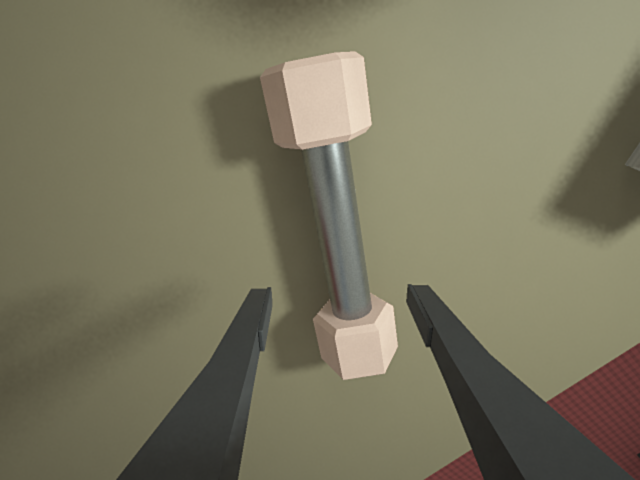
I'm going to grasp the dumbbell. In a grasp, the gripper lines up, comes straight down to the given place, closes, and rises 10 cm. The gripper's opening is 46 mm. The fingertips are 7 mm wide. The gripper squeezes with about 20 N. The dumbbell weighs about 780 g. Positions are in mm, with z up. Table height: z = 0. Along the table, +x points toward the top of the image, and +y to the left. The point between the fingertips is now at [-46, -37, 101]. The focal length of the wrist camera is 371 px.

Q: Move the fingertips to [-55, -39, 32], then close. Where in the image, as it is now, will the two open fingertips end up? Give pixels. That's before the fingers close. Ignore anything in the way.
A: [289, 243] and [377, 241]

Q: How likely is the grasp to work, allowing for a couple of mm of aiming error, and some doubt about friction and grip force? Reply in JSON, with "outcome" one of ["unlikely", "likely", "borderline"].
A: {"outcome": "unlikely"}

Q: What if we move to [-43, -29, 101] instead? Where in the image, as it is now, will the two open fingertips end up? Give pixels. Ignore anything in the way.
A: [248, 288] and [384, 285]

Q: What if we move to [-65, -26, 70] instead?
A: [257, 298] and [362, 295]

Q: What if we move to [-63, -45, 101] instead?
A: [297, 337] and [424, 334]

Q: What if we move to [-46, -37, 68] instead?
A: [279, 255] and [388, 252]

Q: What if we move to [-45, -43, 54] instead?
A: [296, 240] and [396, 237]

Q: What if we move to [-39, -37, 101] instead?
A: [271, 279] and [408, 276]

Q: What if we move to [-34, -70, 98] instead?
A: [370, 260] and [505, 257]

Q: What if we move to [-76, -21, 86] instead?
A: [241, 341] and [354, 338]
